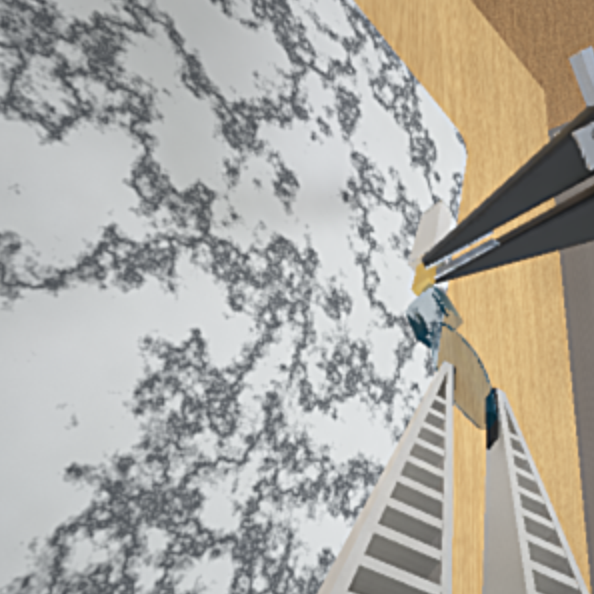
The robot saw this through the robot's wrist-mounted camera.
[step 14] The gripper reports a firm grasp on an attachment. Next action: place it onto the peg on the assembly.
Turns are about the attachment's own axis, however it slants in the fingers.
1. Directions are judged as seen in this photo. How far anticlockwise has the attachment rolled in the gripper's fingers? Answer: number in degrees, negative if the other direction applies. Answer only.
-11

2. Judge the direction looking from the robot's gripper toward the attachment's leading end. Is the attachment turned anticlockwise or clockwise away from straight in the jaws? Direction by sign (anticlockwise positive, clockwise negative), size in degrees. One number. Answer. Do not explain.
-11
